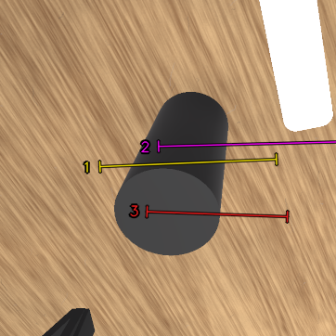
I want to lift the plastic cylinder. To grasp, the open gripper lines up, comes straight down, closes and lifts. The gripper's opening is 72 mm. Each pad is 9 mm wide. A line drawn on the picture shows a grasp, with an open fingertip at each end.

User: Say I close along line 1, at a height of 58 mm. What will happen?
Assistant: It's held firmly, and lifts cleanly.
